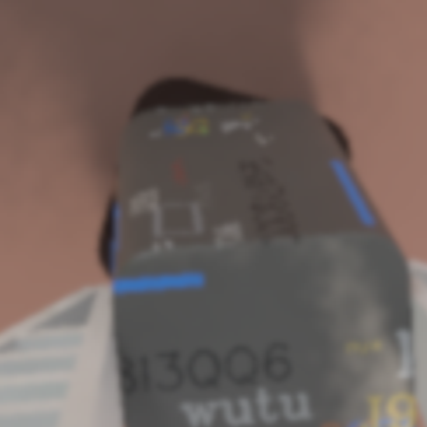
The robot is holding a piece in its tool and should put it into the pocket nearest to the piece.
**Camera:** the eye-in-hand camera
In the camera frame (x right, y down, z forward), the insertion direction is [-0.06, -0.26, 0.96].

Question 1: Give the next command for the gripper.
Twist the piece 19.9° clockwise, as seen from its rear end. Then slide it straight in.
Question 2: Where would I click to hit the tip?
[228, 204]
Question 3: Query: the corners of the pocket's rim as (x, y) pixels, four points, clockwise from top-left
[144, 65], [363, 125], [299, 333], [87, 279]
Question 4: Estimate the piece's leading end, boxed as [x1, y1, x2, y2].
[116, 96, 334, 310]
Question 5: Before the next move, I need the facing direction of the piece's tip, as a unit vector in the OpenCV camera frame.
[-0.07, -0.29, 0.95]
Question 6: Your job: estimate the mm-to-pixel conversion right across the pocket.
7.5
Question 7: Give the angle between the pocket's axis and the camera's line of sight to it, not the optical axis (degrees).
13.4
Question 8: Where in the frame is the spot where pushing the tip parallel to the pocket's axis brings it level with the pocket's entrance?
[227, 200]
